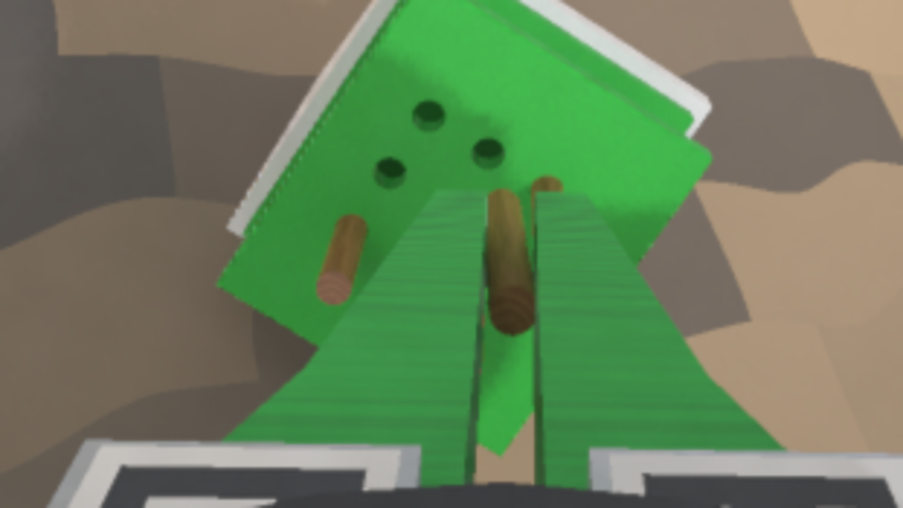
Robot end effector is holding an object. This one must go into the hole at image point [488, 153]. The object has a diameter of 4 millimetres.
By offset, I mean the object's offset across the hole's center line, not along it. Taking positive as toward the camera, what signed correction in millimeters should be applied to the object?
-3.0 mm
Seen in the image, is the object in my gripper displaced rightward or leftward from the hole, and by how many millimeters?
Rightward, 1.7 mm
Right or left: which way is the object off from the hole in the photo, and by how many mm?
Right, 1.7 mm
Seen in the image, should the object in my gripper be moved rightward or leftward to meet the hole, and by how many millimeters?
Leftward, 1.7 mm
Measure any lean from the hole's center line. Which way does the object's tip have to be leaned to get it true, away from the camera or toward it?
Toward
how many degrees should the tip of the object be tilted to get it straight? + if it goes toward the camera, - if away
+9°
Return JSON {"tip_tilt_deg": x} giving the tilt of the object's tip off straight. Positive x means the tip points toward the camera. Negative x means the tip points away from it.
{"tip_tilt_deg": -9}
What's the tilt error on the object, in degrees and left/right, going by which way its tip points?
2° left
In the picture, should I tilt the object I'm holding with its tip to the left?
No
